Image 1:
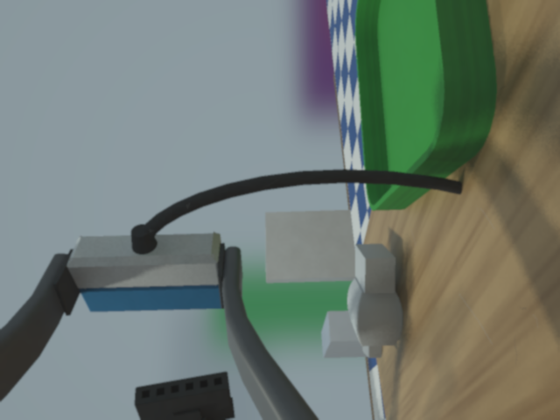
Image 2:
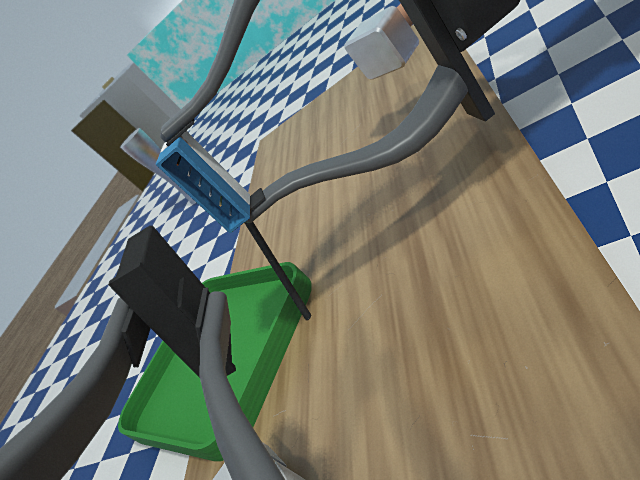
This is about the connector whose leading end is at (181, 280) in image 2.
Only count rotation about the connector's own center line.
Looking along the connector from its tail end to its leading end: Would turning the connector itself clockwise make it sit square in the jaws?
Yes

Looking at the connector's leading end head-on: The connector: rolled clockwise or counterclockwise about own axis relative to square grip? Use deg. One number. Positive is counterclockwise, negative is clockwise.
-27
